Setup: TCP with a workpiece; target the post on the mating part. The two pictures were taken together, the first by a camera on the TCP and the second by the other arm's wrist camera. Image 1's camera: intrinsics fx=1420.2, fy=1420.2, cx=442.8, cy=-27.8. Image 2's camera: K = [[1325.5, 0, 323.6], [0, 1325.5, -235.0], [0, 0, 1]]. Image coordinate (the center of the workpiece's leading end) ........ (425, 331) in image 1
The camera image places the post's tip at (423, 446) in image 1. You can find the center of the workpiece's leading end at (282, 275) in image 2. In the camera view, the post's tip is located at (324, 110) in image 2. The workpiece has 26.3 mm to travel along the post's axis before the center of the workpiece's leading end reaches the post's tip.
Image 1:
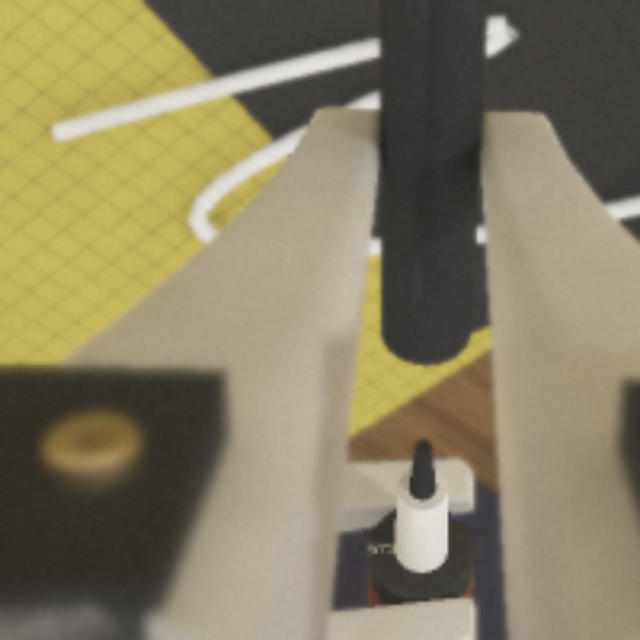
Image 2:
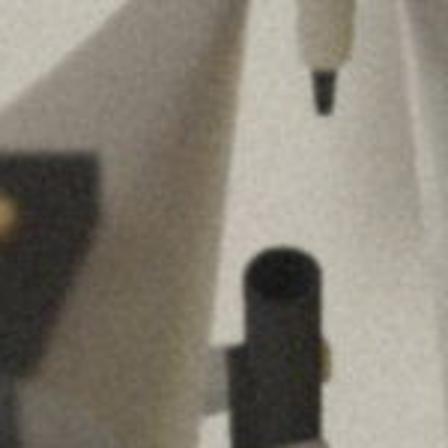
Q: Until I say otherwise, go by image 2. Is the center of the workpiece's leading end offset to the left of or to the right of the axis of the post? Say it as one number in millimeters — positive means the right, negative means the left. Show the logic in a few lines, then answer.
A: Leading end at (282, 275), post at (324, 110)
Gap along the axis ≈ 26.3 mm
Pushed straight on, it lands at (279, 110)
Its miss has a component of 44.9 px to the left
Scale that way ≈ 8.9 px/mm
Offset = 44.9 / 8.9 = 5.0 mm
=> -5.0
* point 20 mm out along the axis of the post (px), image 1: (425, 334)
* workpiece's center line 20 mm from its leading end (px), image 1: (429, 196)
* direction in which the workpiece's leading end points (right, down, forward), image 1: [-0.02, 0.82, 0.57]
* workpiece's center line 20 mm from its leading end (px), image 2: (284, 385)
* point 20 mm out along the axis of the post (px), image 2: (324, 238)
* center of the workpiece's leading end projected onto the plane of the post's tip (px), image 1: (422, 481)
